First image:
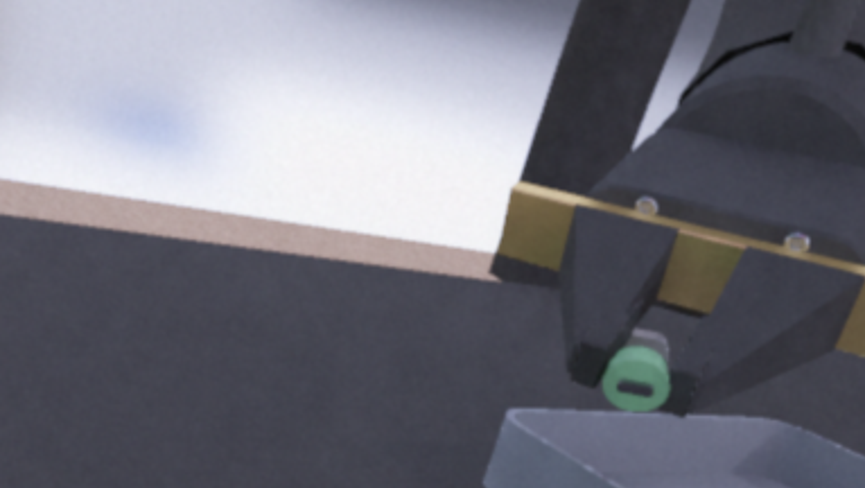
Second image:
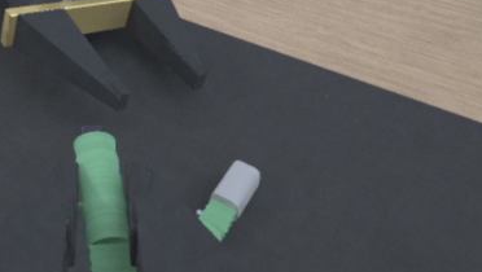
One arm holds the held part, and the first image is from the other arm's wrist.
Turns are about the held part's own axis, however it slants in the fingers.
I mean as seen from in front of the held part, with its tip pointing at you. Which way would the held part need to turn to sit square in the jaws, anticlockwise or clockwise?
Clockwise
